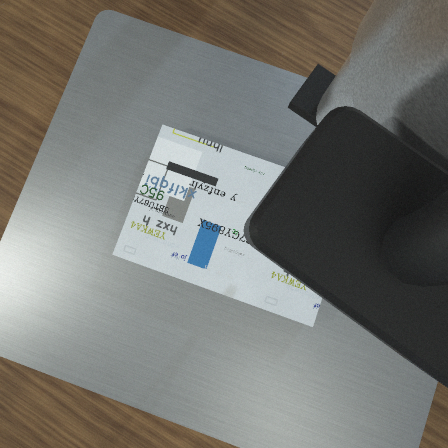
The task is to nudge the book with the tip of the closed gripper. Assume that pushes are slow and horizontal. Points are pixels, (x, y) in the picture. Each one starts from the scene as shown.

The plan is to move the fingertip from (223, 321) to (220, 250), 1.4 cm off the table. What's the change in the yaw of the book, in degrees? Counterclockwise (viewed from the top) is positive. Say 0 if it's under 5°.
-9

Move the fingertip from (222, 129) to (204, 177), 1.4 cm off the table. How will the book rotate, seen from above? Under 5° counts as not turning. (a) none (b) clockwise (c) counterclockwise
c

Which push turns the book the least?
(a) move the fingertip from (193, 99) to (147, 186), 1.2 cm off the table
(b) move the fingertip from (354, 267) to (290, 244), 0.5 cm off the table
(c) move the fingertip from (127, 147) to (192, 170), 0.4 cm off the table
(b)

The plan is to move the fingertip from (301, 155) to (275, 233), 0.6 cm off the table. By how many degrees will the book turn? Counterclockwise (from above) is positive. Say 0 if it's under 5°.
-25

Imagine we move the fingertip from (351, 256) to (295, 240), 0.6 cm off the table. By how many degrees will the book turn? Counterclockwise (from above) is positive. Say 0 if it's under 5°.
0

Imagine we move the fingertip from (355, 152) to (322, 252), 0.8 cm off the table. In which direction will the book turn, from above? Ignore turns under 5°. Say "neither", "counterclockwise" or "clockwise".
clockwise

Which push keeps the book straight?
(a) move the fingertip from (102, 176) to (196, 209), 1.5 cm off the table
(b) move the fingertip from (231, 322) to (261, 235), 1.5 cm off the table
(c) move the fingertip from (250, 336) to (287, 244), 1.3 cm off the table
(a)
